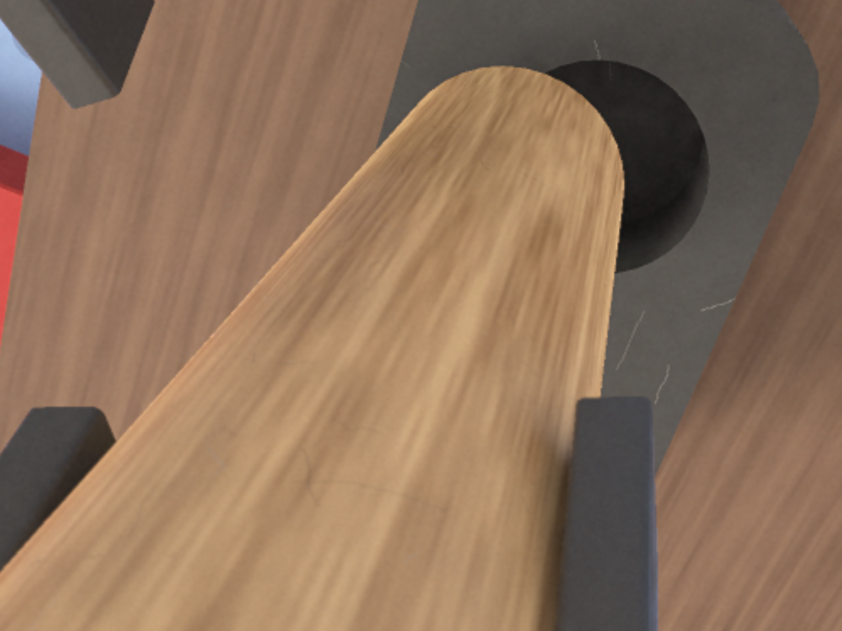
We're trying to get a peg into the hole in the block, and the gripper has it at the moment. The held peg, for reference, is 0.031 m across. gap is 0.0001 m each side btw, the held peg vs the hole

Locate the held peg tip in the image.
[508, 182]
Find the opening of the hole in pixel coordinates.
[599, 171]
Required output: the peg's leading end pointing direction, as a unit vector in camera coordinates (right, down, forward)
[0.01, -0.42, 0.91]
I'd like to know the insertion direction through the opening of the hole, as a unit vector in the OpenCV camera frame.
[0.01, -0.42, 0.91]
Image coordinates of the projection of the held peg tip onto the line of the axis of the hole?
[595, 189]
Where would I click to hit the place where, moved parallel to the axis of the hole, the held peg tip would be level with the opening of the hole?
[516, 164]
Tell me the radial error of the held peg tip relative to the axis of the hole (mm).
11.7
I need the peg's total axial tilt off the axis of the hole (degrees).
0.0
